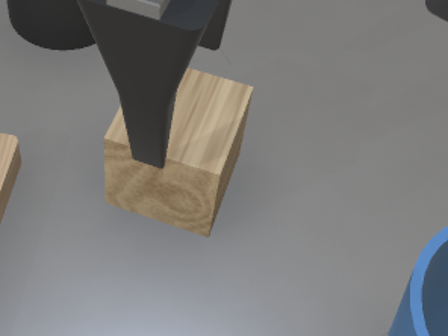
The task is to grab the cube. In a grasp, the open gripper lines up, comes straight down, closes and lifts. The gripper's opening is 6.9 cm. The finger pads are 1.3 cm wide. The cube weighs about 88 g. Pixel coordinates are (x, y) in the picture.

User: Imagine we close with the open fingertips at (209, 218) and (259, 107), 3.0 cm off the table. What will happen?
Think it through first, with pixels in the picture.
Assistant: Way in: clear.
The fingers overlap it by 2.2 cm from their tips.
Width at the pads: 5.2 cm
Once gripped, the pads press on it head-on.
Weight: about 88 g
Center of mass: (177, 146), 2.6 cm horizontally from the middle of where it's gripped
The pads can hold that.
Answer: It's held firmly, and lifts cleanly.
